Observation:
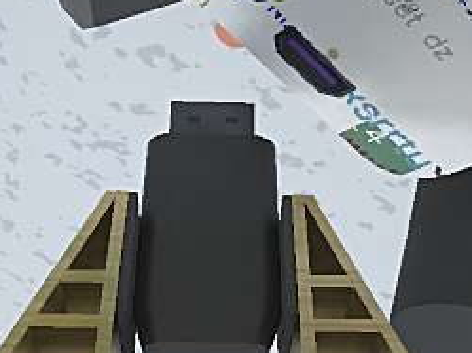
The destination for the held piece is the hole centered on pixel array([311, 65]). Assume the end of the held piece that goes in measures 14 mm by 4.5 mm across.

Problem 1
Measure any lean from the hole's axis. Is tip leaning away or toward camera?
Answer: away
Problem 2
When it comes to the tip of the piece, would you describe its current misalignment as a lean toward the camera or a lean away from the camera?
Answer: Away
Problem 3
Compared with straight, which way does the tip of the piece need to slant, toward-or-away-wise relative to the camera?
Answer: Toward the camera
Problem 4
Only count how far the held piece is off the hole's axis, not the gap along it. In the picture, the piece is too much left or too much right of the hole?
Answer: Too much left
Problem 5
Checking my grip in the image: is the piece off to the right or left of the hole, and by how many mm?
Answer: Left, 11.9 mm
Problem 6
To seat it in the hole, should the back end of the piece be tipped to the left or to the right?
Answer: left
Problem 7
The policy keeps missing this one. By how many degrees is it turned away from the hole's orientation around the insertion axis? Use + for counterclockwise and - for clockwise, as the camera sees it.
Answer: 39°
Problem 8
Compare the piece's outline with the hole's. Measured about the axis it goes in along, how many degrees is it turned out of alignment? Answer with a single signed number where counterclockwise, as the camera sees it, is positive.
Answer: +39 degrees
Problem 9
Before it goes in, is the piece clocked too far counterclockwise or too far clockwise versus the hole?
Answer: counterclockwise
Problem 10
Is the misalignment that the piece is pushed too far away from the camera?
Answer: Yes
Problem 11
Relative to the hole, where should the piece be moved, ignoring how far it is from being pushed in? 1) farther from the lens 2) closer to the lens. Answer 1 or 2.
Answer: 2
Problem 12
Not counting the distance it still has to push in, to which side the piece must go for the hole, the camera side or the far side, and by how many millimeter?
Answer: To the camera side, 10.9 mm.
